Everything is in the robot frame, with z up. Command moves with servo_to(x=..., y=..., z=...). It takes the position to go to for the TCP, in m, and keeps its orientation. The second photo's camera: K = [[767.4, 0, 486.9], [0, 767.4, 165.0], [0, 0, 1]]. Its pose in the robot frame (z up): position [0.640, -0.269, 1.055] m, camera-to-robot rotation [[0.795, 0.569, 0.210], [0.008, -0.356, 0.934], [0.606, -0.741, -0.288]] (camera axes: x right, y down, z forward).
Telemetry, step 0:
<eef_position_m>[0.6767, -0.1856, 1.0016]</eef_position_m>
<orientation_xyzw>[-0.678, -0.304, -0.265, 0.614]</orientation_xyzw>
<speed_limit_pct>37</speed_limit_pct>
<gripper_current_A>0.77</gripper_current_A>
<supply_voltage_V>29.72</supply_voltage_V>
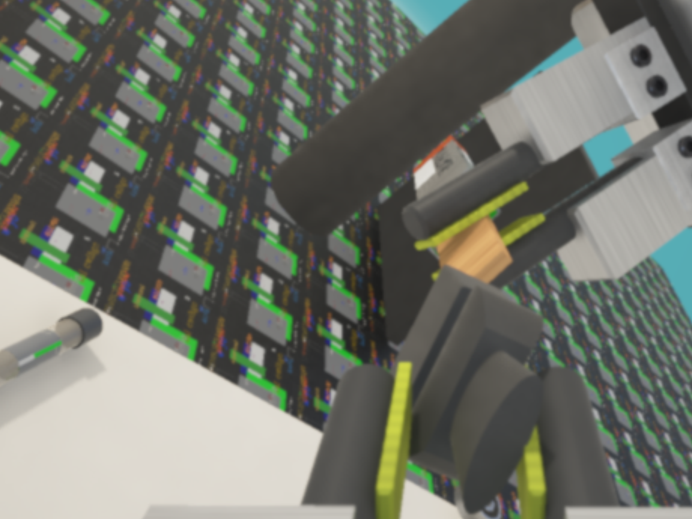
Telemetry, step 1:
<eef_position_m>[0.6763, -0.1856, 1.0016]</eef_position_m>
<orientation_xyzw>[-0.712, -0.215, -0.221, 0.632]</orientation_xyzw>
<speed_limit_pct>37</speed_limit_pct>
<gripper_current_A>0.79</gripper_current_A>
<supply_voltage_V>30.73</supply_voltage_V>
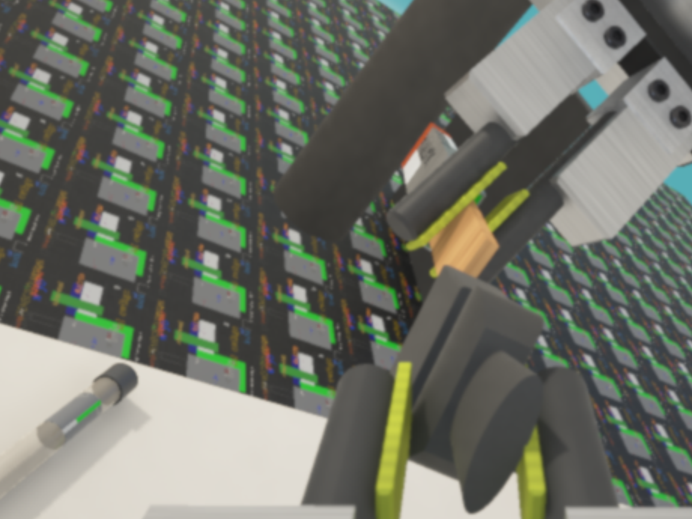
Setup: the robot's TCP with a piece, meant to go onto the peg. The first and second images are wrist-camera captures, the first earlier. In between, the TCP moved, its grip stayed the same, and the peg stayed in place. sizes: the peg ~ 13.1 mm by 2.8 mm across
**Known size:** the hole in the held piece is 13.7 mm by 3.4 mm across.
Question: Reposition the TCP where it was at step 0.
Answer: servo_to(x=0.6767, y=-0.1856, z=1.0016)

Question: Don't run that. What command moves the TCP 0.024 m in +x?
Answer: servo_to(x=0.7003, y=-0.1856, z=1.0016)
